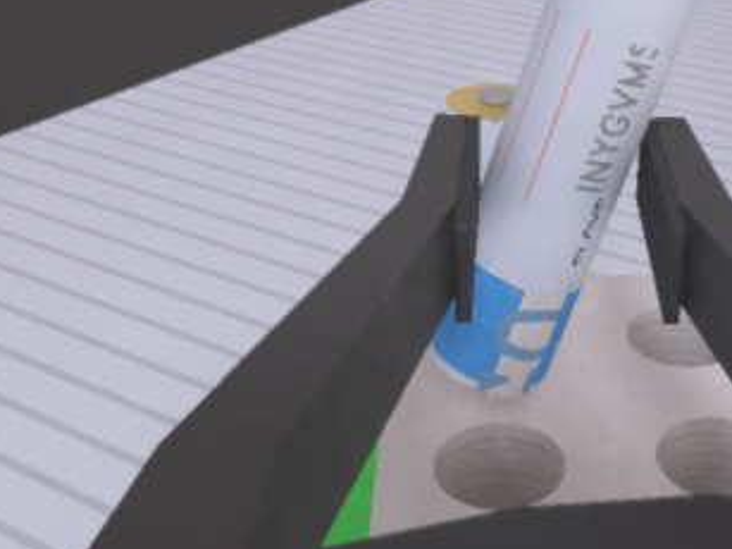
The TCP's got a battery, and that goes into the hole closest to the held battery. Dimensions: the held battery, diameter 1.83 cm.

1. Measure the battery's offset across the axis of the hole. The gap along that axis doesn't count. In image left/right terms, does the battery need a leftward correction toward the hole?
No
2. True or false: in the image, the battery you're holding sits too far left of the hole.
True
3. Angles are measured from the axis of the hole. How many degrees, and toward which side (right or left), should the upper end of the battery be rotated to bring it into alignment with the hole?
18° to the left
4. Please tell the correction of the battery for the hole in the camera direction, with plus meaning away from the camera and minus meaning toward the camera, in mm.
-2.5 mm
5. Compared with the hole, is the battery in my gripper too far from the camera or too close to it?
It's too far from the camera.
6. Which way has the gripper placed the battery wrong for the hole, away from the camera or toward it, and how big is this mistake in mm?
Away from the camera, 2.5 mm.
